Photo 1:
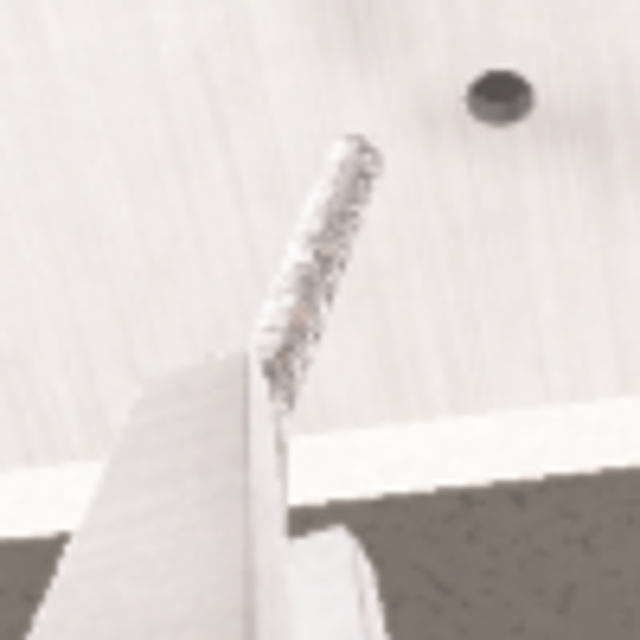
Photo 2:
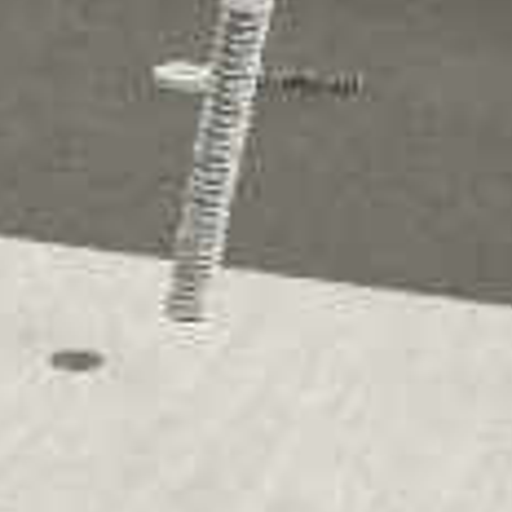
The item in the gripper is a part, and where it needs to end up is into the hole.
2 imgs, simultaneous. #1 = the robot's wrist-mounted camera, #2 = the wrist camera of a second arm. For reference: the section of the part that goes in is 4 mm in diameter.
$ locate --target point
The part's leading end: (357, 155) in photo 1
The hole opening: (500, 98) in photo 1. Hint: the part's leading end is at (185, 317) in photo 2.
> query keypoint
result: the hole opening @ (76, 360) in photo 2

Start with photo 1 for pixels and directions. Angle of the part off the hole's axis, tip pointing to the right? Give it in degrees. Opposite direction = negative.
11

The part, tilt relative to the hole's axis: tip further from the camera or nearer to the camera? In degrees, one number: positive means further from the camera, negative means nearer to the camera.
8

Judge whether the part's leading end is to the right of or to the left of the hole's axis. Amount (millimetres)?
left, 10.4 mm

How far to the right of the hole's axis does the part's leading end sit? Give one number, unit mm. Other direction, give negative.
-10.4
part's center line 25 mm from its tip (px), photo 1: (276, 362)
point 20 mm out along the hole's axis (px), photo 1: (511, 281)
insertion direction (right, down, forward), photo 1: [0.00, -0.49, 0.87]
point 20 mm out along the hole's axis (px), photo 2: (83, 144)
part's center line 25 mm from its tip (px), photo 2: (237, 51)
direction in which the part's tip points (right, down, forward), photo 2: [-0.15, 0.77, 0.63]
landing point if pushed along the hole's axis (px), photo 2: (181, 381)
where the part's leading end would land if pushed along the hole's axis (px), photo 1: (358, 103)

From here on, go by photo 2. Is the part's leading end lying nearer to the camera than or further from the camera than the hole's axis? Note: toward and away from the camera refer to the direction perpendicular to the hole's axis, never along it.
nearer

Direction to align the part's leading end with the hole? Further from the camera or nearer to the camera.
further
